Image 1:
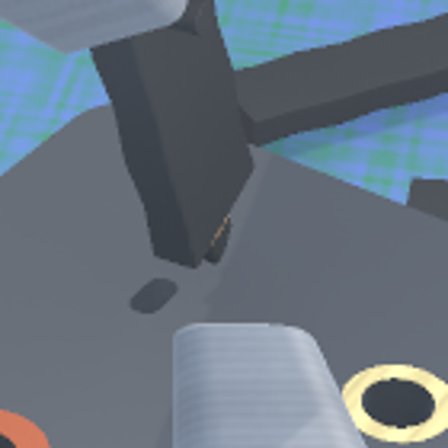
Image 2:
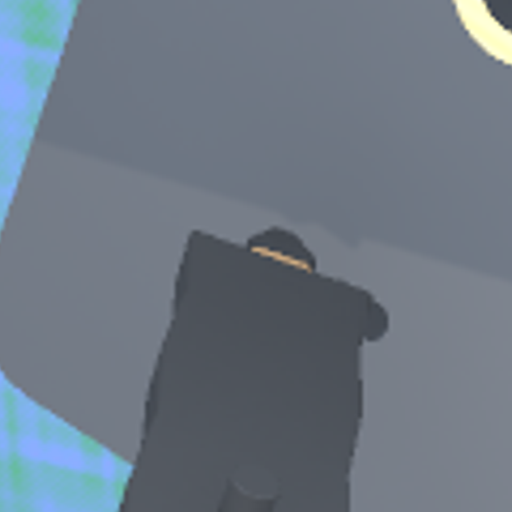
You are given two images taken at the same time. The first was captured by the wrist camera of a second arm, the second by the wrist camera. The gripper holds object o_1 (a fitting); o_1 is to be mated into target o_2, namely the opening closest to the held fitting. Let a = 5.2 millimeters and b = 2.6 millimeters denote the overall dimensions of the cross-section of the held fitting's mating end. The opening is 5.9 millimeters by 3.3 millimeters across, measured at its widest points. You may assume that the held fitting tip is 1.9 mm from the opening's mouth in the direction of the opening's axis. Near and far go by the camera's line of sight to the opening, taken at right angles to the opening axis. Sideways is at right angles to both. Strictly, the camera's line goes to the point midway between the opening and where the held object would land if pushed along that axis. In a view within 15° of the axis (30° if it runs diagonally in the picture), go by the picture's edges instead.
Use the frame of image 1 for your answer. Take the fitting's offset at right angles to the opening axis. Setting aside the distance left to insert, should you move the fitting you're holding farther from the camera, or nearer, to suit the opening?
Nearer
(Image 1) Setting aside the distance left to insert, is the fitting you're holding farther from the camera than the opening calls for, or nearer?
Farther
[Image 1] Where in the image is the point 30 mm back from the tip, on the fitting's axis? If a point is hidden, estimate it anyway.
(163, 54)
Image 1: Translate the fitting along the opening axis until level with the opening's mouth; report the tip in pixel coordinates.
(216, 271)
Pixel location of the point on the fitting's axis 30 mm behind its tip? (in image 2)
(242, 483)
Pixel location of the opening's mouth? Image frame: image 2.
(353, 310)
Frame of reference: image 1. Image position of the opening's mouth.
(154, 295)
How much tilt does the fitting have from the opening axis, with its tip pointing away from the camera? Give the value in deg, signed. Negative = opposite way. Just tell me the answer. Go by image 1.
16
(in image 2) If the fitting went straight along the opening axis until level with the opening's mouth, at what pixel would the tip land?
(293, 227)
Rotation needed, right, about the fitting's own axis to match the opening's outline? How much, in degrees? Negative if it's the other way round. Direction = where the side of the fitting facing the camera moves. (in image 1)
-6
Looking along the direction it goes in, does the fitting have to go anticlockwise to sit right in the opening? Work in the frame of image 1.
No
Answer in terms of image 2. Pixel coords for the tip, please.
(283, 236)
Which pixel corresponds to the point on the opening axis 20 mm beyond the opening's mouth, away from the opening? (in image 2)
(249, 420)
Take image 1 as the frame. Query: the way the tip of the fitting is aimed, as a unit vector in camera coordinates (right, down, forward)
[0.15, 0.48, 0.86]
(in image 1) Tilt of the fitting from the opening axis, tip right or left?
right
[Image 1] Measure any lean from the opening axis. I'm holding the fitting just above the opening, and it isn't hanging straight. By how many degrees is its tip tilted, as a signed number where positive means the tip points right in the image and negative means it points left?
10°
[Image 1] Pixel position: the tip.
(217, 255)
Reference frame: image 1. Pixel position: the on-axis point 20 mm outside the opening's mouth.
(154, 125)
